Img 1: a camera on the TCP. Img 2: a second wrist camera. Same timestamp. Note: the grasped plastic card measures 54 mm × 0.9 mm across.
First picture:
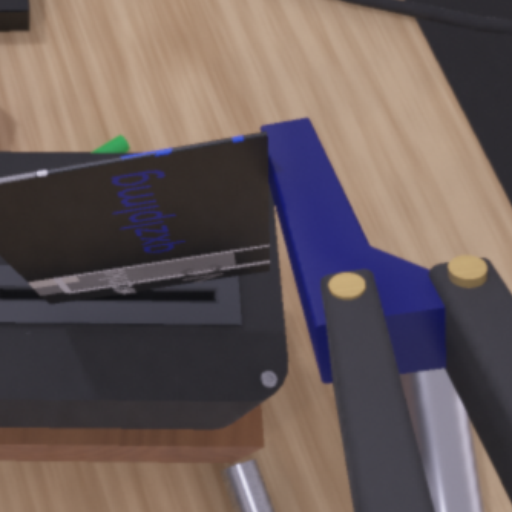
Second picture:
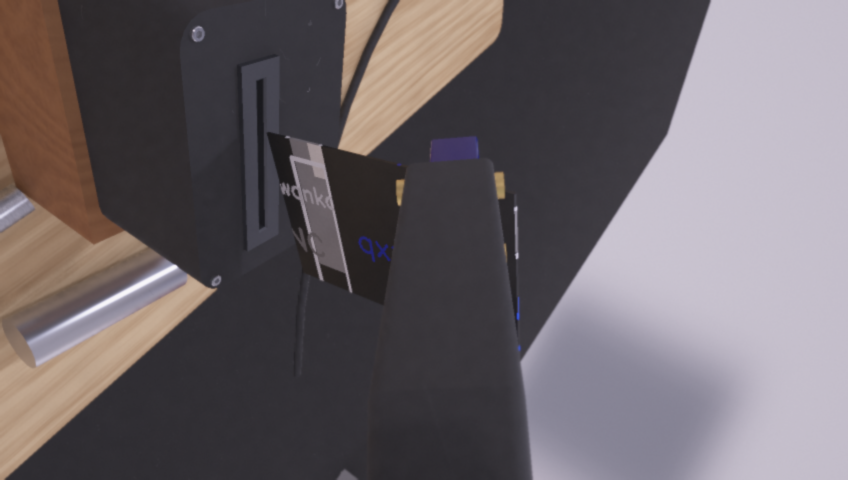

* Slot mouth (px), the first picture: [106, 294]
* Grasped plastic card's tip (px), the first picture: [157, 286]
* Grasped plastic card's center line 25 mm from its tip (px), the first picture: [144, 260]
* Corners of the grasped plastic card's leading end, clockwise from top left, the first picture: [55, 300], [263, 268], [264, 272], [55, 304]
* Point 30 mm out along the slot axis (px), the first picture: [114, 260]
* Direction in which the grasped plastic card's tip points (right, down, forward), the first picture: [0.22, 0.36, 0.91]
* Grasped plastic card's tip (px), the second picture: [286, 207]
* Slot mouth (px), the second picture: [262, 160]
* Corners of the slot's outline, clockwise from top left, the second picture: [257, 81], [264, 79], [266, 227], [260, 230]
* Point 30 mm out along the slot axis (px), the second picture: [330, 197]
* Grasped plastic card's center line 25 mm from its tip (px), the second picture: [342, 225]
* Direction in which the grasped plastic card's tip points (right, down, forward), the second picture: [-0.80, -0.26, 0.54]
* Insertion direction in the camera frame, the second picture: [-0.81, -0.43, 0.40]
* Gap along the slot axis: 12.7 mm
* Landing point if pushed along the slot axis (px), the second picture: [259, 191]
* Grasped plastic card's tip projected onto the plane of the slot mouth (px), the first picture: [152, 299]
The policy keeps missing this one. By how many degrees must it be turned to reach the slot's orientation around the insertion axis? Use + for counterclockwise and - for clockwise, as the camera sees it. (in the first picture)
-6°
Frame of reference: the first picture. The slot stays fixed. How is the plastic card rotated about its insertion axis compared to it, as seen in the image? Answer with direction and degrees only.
counterclockwise 6 degrees
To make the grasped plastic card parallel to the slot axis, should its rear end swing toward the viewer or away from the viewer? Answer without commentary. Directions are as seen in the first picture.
Away
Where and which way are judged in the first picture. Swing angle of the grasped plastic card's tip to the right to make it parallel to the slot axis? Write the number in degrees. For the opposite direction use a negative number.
-12
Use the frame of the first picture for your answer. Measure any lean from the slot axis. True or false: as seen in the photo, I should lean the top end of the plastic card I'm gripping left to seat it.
False
